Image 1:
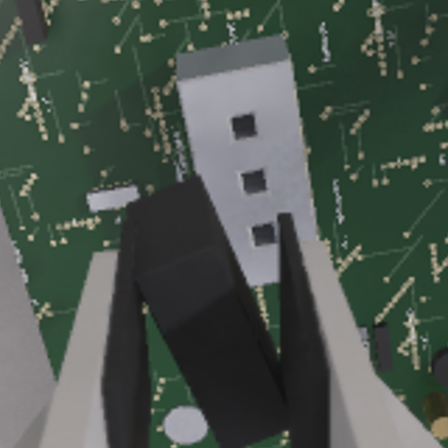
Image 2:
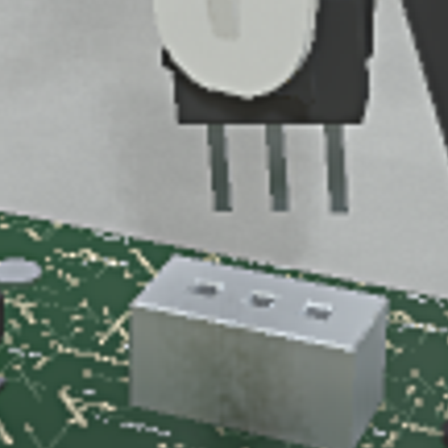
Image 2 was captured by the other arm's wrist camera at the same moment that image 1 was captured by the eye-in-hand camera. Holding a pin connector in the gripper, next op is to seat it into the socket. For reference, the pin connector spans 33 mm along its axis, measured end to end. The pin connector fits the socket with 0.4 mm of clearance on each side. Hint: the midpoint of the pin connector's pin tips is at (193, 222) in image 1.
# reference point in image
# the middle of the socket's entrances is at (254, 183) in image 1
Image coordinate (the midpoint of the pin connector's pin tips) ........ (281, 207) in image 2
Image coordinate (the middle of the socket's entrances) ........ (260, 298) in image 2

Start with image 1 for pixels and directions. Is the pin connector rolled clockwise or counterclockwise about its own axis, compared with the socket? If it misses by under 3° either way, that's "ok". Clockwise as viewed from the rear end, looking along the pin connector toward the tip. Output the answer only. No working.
counterclockwise

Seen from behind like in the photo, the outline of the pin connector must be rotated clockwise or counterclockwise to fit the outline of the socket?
clockwise

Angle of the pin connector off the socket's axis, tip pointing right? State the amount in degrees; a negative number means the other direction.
-4

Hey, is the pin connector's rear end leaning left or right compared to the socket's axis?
right

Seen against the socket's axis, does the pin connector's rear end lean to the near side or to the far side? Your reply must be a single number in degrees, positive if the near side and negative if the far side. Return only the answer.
-4

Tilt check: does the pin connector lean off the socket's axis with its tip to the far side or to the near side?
near side

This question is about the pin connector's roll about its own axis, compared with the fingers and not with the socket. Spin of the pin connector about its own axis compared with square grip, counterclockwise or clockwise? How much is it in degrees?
counterclockwise, 19°

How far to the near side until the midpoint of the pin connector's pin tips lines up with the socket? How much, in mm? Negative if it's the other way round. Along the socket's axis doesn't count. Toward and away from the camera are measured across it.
1.0
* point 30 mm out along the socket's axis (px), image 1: (269, 274)
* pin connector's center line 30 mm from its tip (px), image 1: (217, 344)
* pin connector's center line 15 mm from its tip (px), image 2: (273, 108)
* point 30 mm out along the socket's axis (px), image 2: (265, 92)
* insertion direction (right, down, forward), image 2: [-0.01, 0.96, 0.29]
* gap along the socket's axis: 9.6 mm
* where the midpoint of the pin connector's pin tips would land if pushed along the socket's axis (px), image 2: (279, 270)
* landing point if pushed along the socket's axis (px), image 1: (192, 196)

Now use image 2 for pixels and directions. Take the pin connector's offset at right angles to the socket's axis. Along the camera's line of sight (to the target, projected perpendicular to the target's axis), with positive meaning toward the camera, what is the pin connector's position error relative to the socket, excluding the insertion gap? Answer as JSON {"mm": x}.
{"mm": -8.3}

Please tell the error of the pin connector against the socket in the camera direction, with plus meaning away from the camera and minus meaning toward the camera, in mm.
+8.3 mm
